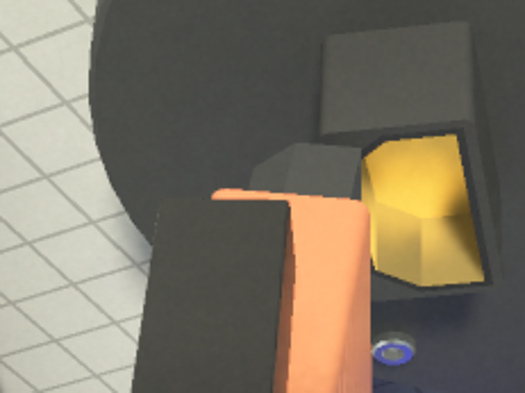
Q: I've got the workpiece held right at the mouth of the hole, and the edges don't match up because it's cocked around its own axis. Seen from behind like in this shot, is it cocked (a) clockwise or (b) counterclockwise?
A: a

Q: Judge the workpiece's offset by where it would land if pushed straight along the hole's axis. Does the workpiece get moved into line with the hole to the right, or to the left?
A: right

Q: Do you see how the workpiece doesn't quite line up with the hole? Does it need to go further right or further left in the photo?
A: It needs to go further right.

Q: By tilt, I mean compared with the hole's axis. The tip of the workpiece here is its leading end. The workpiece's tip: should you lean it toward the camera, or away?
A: toward

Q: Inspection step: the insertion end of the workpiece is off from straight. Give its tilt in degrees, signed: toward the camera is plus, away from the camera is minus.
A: -11°

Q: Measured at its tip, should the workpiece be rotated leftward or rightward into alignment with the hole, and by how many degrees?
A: Leftward, 7°

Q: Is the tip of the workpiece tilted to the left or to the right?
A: The tip is tilted to the right.

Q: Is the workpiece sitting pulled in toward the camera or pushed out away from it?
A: Pulled in toward the camera, 1.4 mm.
